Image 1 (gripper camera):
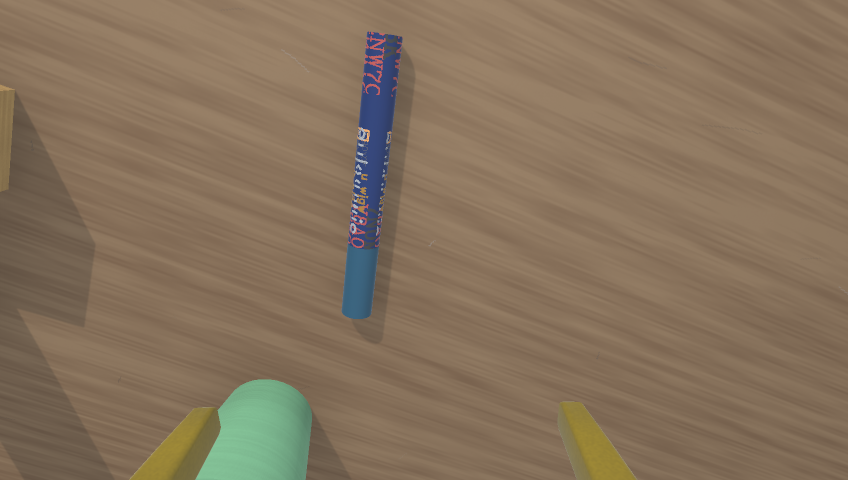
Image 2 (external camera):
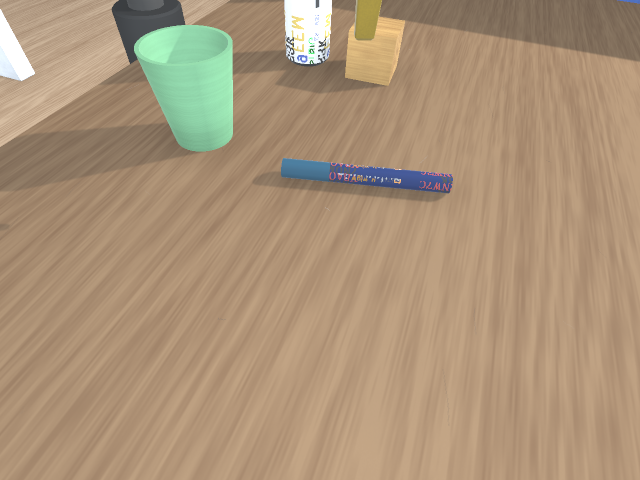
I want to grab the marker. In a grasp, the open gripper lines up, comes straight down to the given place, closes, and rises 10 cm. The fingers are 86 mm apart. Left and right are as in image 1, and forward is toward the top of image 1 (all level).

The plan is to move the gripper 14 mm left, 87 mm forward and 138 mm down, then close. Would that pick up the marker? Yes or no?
Yes

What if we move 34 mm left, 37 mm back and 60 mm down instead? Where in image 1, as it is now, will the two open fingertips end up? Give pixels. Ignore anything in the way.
[205, 388] and [423, 385]

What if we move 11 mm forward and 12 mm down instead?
[230, 354] and [550, 349]
